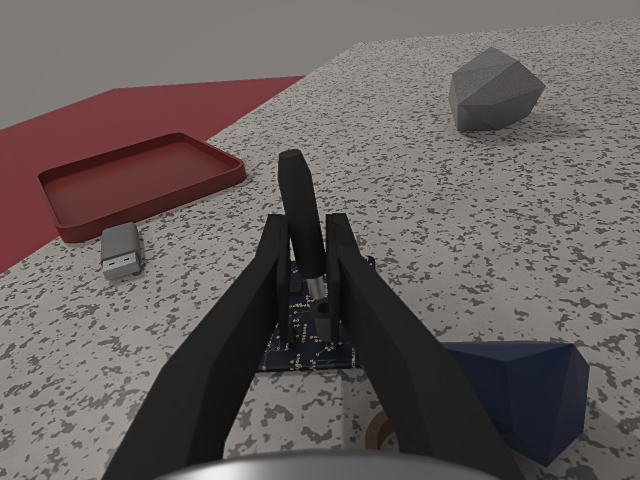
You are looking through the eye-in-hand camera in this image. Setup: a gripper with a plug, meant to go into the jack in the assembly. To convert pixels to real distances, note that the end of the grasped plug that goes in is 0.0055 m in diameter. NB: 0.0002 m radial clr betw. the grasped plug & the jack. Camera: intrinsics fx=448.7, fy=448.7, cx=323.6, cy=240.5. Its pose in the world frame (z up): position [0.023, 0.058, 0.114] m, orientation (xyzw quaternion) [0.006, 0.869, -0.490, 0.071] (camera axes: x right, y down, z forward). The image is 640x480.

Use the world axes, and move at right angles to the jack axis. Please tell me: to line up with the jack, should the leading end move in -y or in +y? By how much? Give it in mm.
+y, 1 mm
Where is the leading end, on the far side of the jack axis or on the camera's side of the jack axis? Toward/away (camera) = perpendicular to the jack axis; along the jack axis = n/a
far side
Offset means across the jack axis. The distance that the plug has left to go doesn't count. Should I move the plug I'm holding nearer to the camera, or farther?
I should move it nearer.
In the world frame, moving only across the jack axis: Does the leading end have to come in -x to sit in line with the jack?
yes
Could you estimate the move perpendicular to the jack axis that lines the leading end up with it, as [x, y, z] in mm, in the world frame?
[-1.9, 0.8, 0.0]
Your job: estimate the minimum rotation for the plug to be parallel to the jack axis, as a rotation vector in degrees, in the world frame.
[-1, -1, 0]
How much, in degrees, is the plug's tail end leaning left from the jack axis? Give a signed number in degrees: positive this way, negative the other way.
1
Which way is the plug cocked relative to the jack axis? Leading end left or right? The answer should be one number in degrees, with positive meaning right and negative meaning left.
1
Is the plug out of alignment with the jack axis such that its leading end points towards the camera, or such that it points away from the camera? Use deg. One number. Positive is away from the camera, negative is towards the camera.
-1
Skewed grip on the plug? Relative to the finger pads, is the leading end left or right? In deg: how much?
right, 9°
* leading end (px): [318, 296]
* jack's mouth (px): [325, 307]
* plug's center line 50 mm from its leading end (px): [291, 159]
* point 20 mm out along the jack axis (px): [317, 260]
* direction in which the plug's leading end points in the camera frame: [0.15, 0.85, 0.50]
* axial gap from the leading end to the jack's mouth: 4 mm
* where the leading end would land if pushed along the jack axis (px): [320, 306]
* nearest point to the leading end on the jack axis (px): [323, 297]
